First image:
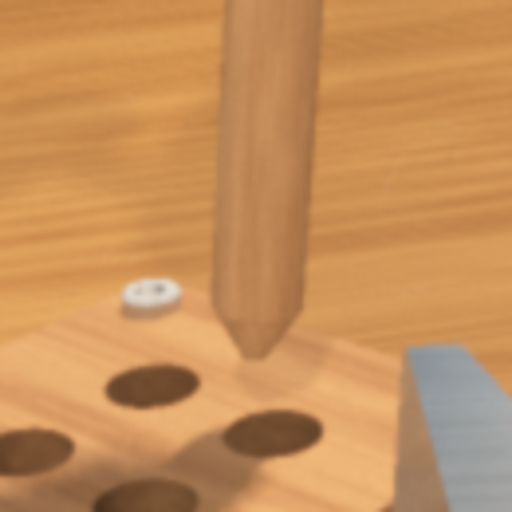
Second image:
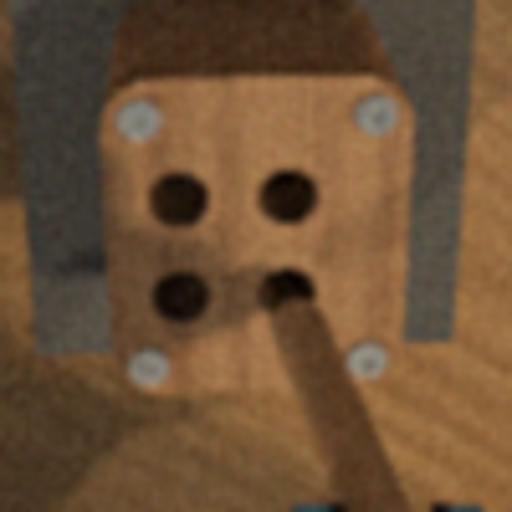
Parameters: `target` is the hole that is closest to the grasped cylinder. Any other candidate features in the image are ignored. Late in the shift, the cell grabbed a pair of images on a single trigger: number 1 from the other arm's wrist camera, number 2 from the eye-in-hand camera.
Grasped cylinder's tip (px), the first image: (253, 356)
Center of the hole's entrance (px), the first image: (273, 433)
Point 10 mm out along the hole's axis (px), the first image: (264, 331)
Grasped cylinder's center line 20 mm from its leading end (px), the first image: (266, 133)
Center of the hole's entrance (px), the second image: (287, 294)
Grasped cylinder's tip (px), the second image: (290, 307)
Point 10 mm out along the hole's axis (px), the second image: (291, 325)
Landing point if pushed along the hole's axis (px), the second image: (286, 284)
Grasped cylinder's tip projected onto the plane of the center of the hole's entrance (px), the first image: (260, 428)
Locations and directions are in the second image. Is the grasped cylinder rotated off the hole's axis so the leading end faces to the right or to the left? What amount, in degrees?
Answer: Left, 7°
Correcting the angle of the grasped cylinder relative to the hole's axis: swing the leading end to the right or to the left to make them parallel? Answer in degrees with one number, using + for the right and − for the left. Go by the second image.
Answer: 7
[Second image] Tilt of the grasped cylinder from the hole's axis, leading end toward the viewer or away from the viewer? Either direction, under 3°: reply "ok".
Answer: Toward
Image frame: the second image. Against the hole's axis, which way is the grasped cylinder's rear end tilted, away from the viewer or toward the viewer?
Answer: Away
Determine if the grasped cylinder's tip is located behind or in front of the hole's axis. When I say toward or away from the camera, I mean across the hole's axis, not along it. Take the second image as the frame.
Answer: In front
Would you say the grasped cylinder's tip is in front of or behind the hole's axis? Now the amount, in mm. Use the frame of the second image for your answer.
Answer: In front, 1.5 mm
